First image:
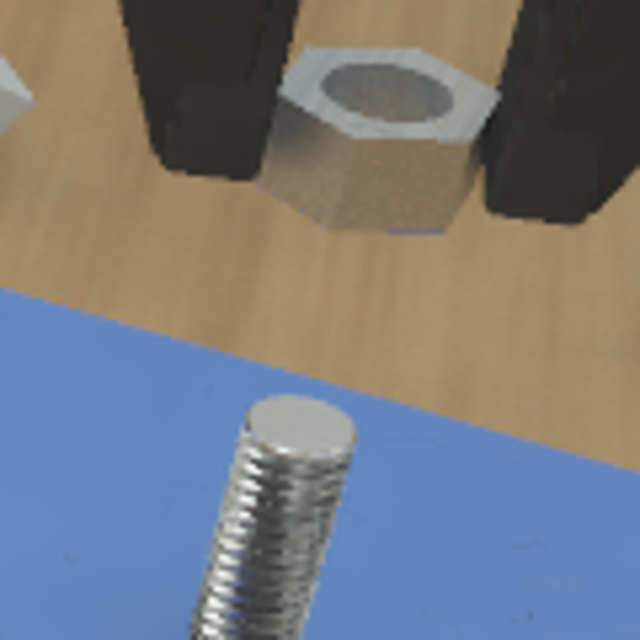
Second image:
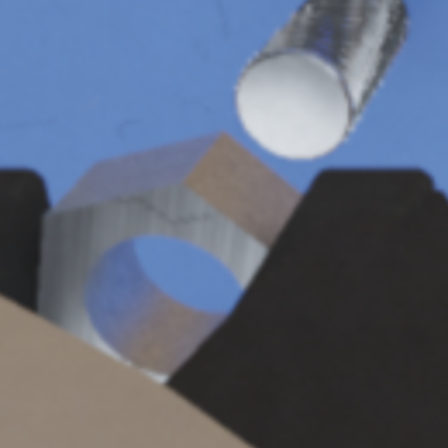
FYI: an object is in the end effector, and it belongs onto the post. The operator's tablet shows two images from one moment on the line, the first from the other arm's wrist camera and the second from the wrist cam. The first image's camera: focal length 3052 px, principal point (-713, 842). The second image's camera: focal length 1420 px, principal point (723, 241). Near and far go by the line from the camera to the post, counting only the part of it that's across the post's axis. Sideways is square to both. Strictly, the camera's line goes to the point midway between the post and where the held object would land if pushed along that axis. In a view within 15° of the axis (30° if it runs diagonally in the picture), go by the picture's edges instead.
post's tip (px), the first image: (301, 424)
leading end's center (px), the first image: (362, 186)
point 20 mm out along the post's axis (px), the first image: (356, 220)
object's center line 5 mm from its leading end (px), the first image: (377, 131)
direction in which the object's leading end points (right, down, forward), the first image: [-0.01, 0.76, 0.65]
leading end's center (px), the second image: (210, 247)
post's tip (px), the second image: (293, 107)
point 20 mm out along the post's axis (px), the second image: (216, 211)
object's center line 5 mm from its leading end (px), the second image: (185, 282)
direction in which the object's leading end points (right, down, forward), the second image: [0.00, -0.46, 0.89]
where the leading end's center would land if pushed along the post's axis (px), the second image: (296, 125)
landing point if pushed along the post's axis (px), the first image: (301, 413)
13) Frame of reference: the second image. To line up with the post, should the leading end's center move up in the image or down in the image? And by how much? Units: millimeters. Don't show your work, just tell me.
up, 1.7 mm
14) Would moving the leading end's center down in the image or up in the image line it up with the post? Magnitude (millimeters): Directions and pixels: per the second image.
up, 1.7 mm
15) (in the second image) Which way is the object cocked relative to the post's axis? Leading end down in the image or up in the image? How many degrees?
up, 1 degree
